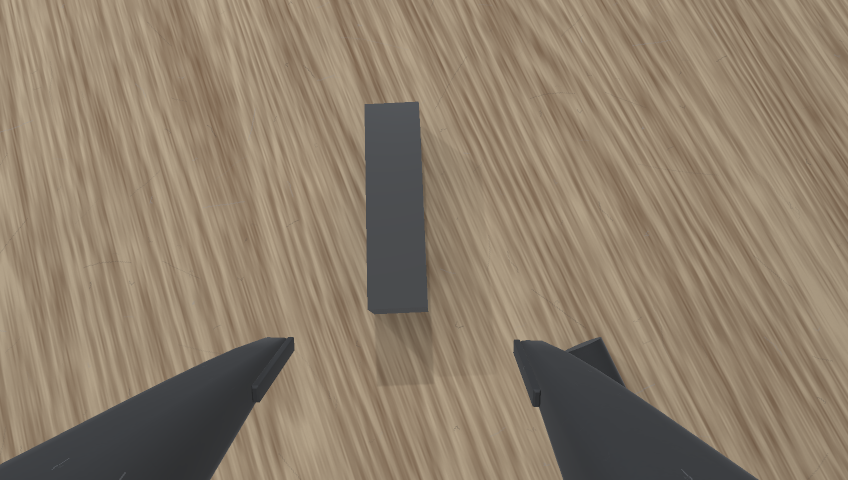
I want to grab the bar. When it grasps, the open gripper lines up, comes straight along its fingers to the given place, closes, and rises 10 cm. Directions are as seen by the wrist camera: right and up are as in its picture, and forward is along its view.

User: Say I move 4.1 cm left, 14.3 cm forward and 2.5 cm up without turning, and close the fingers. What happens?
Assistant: A finger hits the bar on the way in.
